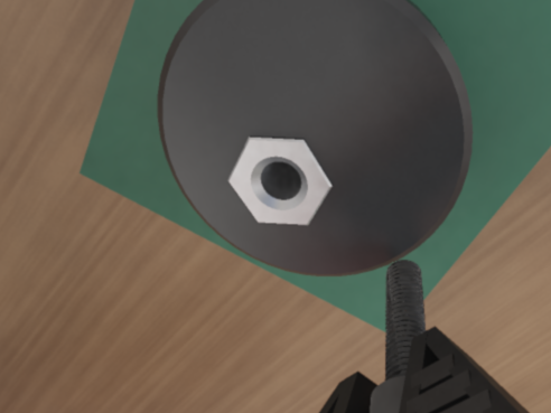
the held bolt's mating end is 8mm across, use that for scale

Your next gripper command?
Tilt the held bolt's rear end 4.0° left and 6.3° closer to the camera, pivoting on its leading end. Shift the held bolt 30.9 mm left and 10.9 mm closer to the camera. Then push it straight in.
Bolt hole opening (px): x=279, y=184
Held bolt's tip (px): x=403, y=272
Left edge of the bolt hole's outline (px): x=258, y=178
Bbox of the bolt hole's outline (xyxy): [258, 164, 299, 203]
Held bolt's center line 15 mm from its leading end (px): x=405, y=320
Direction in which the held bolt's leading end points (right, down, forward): [0.00, -0.59, 0.81]
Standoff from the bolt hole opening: 3.5 mm
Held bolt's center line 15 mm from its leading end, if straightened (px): x=402, y=313
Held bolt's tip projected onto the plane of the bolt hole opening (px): x=403, y=264
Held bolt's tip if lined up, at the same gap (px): x=275, y=190
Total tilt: 7.5°
